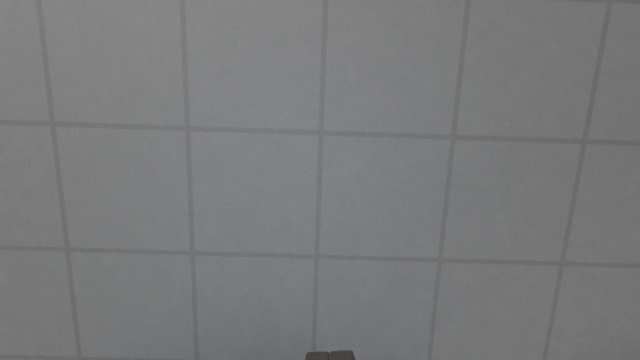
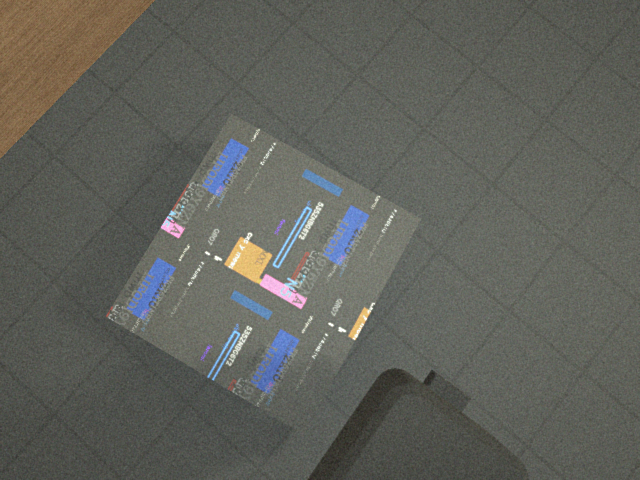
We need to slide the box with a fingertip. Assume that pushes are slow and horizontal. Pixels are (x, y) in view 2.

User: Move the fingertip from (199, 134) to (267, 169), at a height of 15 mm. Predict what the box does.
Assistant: It slides, and turns clockwise by about 15° (seen from above).
